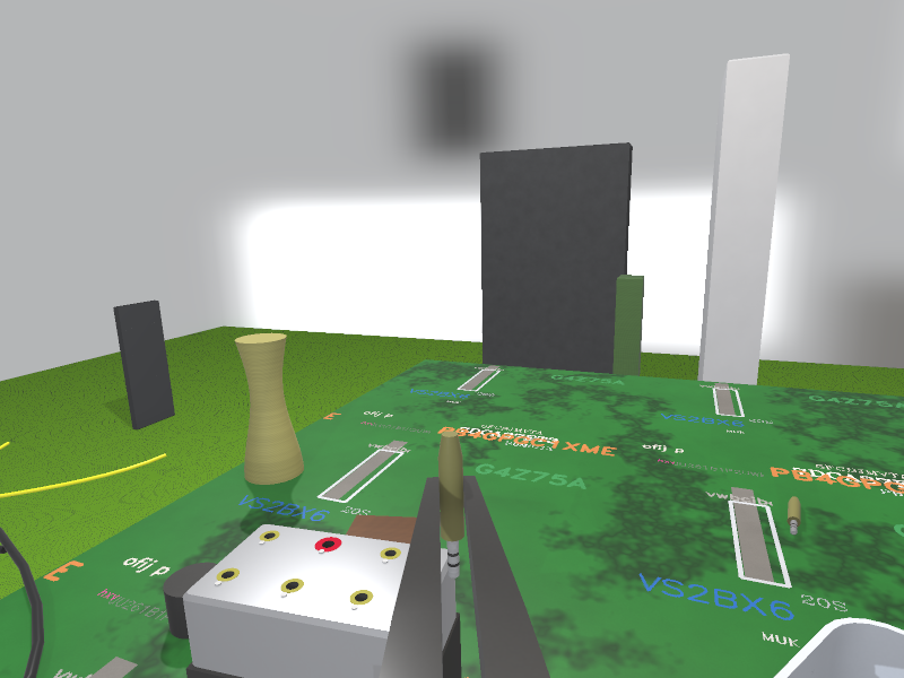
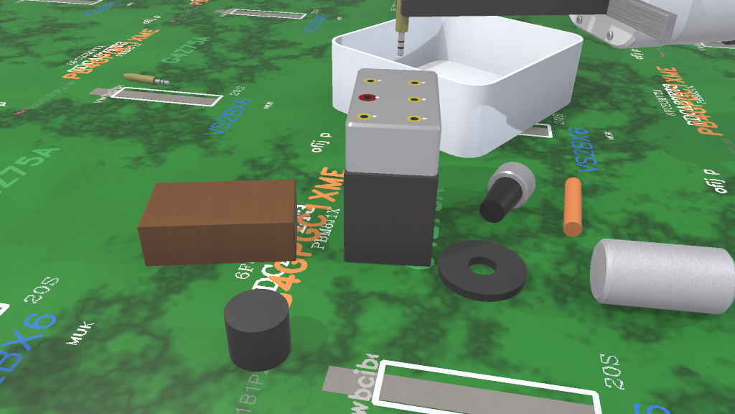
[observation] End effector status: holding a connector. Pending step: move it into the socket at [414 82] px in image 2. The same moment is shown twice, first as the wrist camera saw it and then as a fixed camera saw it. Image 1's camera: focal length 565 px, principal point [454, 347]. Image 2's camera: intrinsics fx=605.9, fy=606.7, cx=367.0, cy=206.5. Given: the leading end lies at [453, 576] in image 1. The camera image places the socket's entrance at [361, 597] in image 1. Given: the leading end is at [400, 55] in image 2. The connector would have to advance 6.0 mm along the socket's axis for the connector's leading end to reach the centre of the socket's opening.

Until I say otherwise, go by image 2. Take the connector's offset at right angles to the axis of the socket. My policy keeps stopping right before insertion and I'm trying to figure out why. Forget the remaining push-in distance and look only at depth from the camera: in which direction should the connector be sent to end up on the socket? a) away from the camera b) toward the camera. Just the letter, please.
b
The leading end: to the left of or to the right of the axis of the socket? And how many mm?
Left, 9 mm
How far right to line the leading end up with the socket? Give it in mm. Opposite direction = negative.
9
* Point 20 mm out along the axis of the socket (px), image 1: [357, 538]
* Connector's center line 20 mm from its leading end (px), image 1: [452, 516]
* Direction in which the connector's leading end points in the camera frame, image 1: [0.02, 0.97, 0.23]
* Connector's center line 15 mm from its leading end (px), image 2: [401, 28]
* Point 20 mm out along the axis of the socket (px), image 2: [416, 46]
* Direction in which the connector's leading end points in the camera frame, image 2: [-0.03, 0.85, 0.53]
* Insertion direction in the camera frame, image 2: [-0.02, 0.85, 0.53]
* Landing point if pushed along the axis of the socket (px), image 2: [399, 65]
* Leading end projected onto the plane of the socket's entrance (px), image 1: [454, 593]
